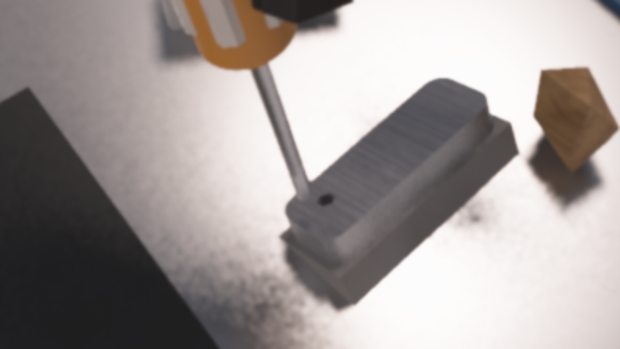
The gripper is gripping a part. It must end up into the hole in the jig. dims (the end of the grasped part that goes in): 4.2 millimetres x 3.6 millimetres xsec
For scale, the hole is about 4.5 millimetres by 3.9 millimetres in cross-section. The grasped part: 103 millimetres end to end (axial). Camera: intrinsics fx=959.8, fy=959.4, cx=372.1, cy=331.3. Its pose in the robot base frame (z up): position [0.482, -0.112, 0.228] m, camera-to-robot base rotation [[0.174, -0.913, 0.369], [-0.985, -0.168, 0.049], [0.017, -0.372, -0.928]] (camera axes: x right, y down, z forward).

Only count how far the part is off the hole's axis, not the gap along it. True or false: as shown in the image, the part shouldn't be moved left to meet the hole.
True
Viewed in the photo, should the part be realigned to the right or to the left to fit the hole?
Right
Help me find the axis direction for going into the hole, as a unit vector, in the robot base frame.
[-0.22, -0.32, -0.92]
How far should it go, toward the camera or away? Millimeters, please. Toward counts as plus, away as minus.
-4.8 mm
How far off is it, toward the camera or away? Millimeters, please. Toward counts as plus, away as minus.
+4.8 mm
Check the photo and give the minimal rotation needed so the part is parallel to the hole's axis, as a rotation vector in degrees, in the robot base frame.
[-8, 8, -1]
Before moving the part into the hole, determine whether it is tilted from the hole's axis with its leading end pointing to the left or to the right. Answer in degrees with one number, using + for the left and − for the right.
+3
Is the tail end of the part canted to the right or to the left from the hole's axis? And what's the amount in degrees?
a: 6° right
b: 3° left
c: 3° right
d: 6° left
c
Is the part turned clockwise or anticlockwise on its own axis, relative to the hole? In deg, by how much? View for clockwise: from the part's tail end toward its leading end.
Can't tell exactly from this view: probably between 20° clockwise and 12° anticlockwise. I'd look again from closer, or from another side.
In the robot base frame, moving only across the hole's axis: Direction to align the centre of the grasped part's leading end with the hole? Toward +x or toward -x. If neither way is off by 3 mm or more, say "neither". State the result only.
+x
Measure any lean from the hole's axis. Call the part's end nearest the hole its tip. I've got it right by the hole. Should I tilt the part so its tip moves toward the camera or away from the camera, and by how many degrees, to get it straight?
Tip toward the camera, 11°
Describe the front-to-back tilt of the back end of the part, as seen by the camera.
Leaning toward the camera
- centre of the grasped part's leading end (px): [305, 195]
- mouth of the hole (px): [325, 198]
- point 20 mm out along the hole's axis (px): [299, 137]
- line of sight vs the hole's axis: 49°
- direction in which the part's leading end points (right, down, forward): [0.15, 0.47, 0.87]
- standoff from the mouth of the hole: 7.5 mm
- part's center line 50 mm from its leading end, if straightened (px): [226, 16]
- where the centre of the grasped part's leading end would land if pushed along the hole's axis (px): [315, 217]
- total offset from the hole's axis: 6.3 mm
